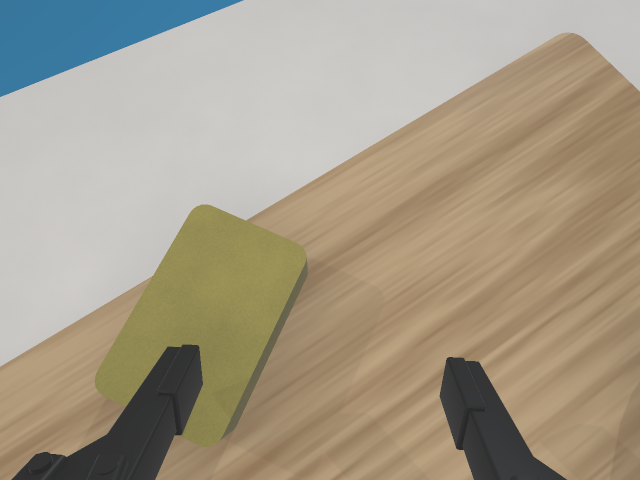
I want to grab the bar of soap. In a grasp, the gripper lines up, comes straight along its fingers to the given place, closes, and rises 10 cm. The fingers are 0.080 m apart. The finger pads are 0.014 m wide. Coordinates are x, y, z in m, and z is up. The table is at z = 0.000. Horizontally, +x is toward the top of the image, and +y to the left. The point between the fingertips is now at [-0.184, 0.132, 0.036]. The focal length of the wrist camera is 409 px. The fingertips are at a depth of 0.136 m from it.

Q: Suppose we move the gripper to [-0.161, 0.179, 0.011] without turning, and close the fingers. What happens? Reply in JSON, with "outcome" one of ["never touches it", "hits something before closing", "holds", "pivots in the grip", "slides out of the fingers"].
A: {"outcome": "holds"}
